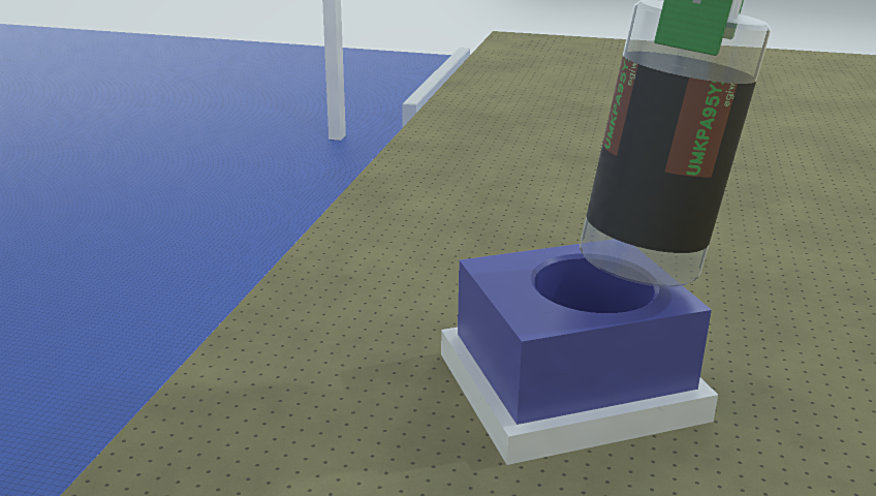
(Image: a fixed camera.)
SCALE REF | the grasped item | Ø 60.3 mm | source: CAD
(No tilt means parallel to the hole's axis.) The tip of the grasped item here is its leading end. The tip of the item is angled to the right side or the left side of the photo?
It is angled to the left side.
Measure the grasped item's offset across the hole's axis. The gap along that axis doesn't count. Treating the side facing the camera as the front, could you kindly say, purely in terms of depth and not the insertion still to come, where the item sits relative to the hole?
In front of it
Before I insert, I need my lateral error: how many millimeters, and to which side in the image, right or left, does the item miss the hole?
20.7 mm, right
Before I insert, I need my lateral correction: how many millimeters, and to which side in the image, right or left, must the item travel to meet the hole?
20.7 mm, left
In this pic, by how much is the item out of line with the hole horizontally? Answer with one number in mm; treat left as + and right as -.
-20.7 mm
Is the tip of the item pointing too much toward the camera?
Yes
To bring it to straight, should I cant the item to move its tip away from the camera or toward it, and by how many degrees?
Tip away from the camera, 5°
